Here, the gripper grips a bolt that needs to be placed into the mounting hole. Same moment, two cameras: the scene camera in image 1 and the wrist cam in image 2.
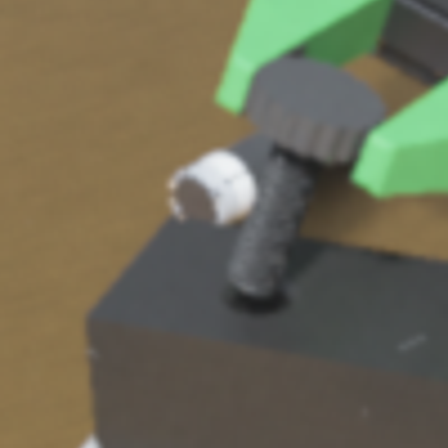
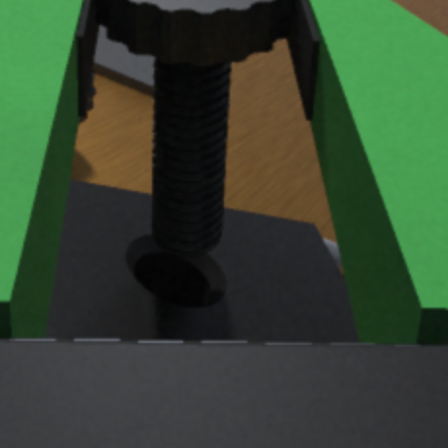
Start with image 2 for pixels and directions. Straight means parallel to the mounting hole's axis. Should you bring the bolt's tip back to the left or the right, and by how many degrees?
The left, 14°
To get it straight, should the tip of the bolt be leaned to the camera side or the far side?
Lean it 13° to the camera side.
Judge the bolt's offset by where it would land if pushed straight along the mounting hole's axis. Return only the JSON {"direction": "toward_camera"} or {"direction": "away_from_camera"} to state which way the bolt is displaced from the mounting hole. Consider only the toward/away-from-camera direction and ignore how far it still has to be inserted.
{"direction": "away_from_camera"}
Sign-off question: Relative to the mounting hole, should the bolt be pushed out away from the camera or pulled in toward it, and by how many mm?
In toward the camera, 2.6 mm
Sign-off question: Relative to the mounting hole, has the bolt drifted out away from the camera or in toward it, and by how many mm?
Out away from the camera, 2.6 mm
